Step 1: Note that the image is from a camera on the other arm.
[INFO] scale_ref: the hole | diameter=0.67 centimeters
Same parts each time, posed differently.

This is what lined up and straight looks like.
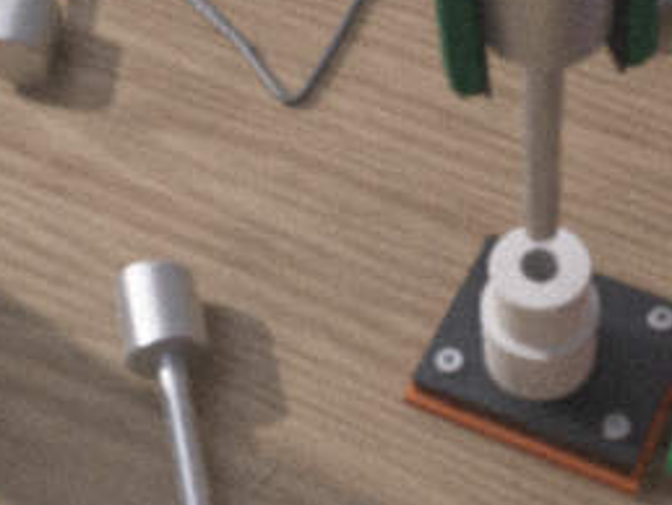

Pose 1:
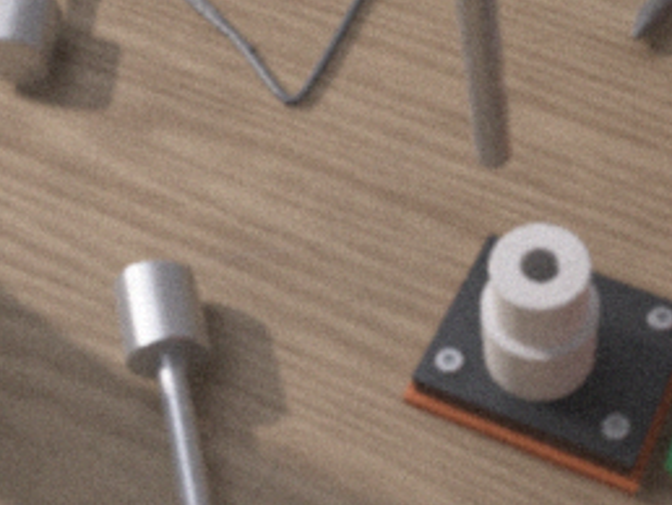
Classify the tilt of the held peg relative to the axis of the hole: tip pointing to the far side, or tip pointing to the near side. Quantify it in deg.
0 degrees
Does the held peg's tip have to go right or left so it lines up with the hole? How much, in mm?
7.0 mm right
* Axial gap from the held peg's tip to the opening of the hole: 23.3 mm

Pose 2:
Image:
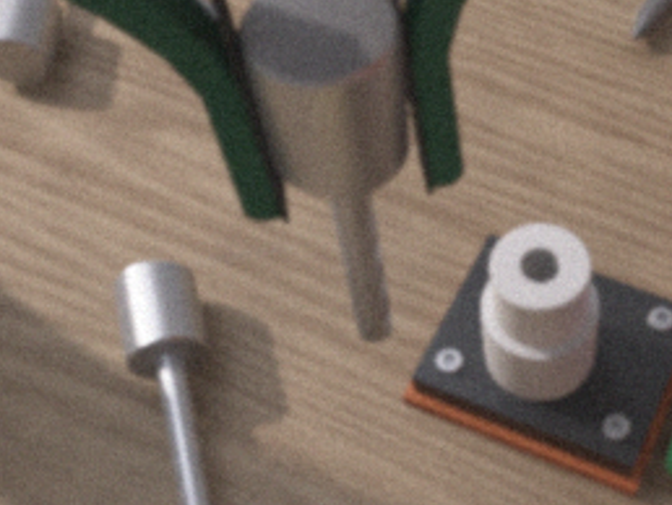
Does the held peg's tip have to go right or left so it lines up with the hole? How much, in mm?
27.1 mm right
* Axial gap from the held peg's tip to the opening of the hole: 6.6 mm

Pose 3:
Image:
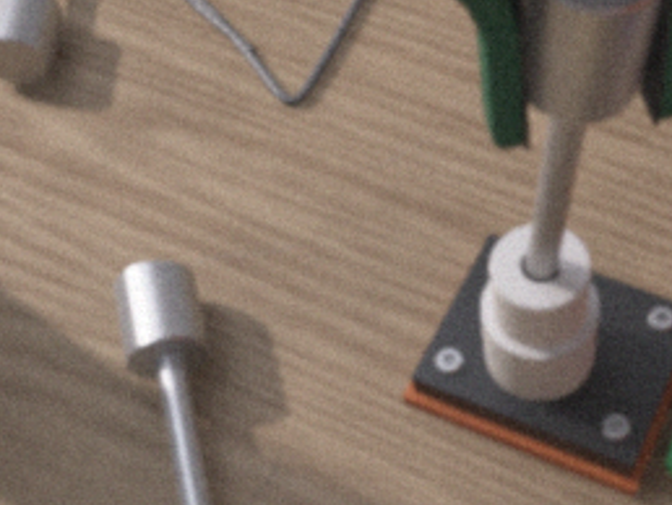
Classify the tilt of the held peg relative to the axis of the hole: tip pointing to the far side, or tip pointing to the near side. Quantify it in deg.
1 degree to the near side
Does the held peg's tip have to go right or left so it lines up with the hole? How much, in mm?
0.1 mm left
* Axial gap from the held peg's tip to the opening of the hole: 0.4 mm

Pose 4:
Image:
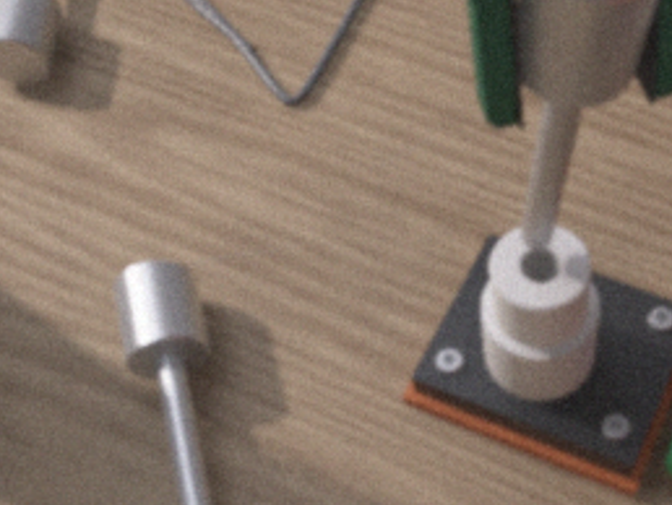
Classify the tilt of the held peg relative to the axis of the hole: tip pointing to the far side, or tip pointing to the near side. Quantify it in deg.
3 degrees to the far side
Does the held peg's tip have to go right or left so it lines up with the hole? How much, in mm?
0.8 mm right
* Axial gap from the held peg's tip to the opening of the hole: 4.4 mm

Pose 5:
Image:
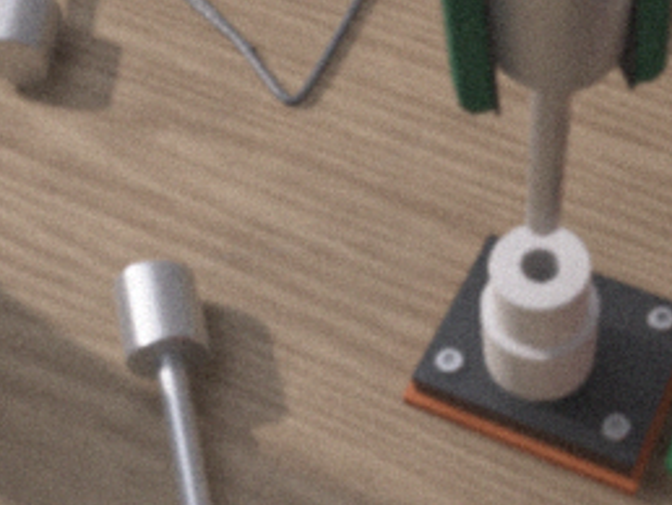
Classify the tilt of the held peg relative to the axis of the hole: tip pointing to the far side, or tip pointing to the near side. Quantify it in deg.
6 degrees to the far side
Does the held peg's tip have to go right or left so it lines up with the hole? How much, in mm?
0.2 mm left
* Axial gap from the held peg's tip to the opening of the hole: 10.6 mm

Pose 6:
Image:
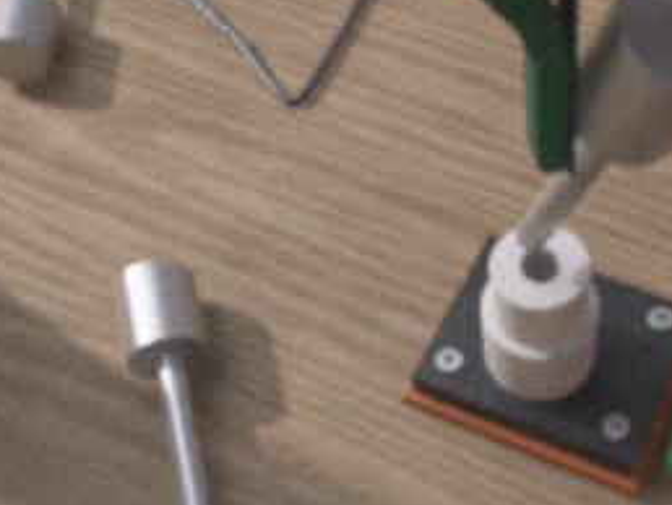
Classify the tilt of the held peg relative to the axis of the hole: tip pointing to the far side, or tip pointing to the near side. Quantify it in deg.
12 degrees to the far side
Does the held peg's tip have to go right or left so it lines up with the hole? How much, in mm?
1.5 mm right
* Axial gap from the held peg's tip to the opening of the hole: 5.4 mm

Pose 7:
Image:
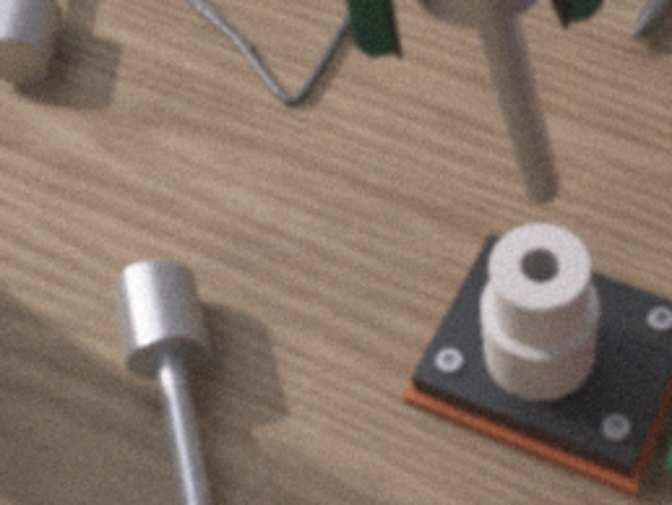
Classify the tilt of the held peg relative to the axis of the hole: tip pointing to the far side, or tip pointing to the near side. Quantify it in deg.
5 degrees to the far side
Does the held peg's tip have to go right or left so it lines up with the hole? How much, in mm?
0.0 mm
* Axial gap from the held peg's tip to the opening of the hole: 23.2 mm
